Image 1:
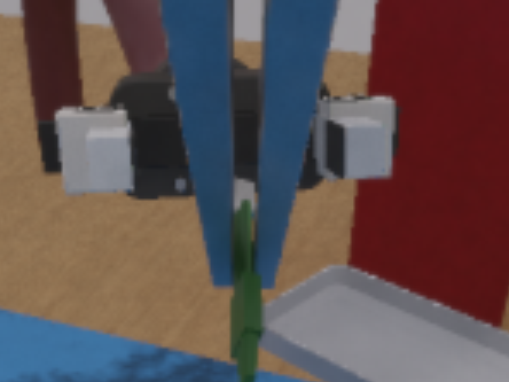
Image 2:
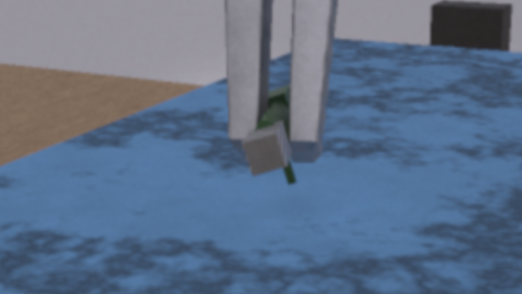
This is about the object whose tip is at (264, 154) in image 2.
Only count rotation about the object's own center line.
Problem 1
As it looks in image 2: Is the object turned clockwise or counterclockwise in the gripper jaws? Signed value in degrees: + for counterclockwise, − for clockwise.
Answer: 18.0
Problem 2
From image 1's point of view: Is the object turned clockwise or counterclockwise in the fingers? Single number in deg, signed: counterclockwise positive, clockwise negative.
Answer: -18.0
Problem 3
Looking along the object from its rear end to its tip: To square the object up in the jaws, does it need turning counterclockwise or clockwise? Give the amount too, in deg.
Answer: Counterclockwise, 18.0°
